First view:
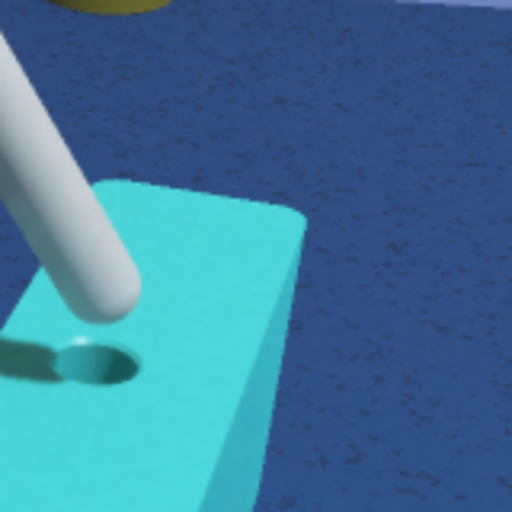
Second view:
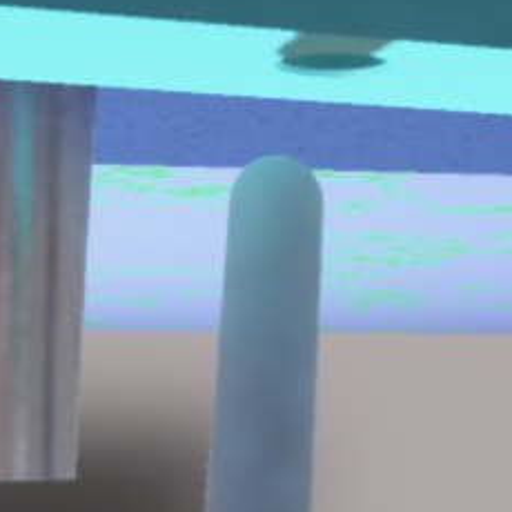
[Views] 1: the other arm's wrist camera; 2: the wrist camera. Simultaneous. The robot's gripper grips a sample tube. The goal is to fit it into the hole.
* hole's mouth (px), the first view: (94,360)
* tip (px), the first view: (117,314)
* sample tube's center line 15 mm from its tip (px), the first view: (54,208)
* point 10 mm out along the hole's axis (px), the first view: (103,282)
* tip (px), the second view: (278,167)
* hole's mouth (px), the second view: (334,65)
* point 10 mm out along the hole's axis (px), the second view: (335,180)
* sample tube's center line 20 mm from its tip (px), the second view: (267,356)
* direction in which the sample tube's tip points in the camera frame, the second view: [0.02, -0.87, 0.49]
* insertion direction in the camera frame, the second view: [0.00, -1.00, -0.04]
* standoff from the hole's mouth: 8.7 mm
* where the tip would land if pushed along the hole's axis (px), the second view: (278,67)
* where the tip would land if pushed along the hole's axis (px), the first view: (109,384)
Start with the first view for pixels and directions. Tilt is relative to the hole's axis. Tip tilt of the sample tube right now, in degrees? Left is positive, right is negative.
-31°
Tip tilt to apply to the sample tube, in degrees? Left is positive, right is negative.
+31°
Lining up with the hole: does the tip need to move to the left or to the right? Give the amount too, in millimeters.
1.9 mm left
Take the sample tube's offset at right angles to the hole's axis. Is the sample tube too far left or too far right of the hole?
right
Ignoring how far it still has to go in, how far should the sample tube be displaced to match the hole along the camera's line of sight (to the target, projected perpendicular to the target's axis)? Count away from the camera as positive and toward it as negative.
+4.7 mm
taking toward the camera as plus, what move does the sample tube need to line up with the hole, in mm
-4.7 mm
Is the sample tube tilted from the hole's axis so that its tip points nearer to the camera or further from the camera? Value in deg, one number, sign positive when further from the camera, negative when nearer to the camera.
9
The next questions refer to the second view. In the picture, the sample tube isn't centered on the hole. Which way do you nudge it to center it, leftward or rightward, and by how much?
Rightward, 5.0 mm
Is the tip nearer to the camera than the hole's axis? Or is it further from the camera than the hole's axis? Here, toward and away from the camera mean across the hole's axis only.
further
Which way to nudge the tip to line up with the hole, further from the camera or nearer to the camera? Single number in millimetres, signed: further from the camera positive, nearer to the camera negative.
-1.1
